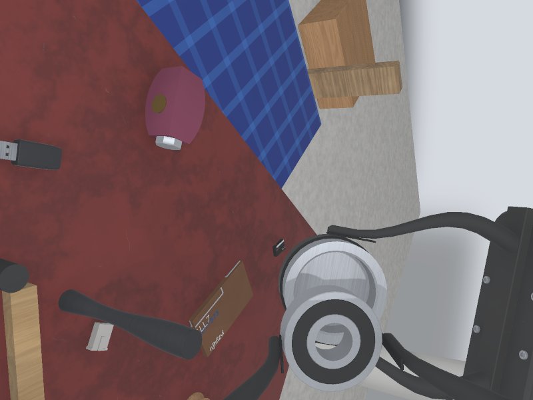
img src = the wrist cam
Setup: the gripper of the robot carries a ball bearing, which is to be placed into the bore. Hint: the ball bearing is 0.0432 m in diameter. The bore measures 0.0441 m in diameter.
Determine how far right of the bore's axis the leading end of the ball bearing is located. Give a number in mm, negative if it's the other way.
-10.9
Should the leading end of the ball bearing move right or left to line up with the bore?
Right
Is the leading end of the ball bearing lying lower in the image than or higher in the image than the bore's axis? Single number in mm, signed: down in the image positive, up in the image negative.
+9.9
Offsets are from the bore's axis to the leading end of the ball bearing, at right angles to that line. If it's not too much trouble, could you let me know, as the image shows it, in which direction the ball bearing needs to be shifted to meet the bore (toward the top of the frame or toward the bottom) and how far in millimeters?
Toward the top of the frame, 9.9 mm
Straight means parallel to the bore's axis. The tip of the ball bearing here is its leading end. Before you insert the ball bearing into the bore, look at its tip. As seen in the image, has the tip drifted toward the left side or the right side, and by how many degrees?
The left side, 3.7 degrees
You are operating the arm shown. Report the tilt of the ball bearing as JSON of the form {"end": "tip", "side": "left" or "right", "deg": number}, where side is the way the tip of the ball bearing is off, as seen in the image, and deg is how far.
{"end": "tip", "side": "left", "deg": 3.7}
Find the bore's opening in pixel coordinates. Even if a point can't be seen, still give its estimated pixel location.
(336, 293)
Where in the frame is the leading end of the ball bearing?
(326, 331)
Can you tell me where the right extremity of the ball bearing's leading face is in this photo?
(371, 330)
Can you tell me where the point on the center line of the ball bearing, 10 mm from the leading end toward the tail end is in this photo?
(332, 339)
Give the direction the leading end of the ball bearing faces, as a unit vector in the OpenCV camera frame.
[-0.10, -0.01, 1.00]
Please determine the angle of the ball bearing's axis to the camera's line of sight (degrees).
23.2
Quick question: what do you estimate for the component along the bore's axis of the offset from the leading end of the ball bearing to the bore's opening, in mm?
31.2
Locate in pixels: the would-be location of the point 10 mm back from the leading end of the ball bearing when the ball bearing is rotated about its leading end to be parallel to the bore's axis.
(330, 339)
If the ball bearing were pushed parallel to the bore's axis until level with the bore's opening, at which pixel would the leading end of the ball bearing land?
(315, 311)
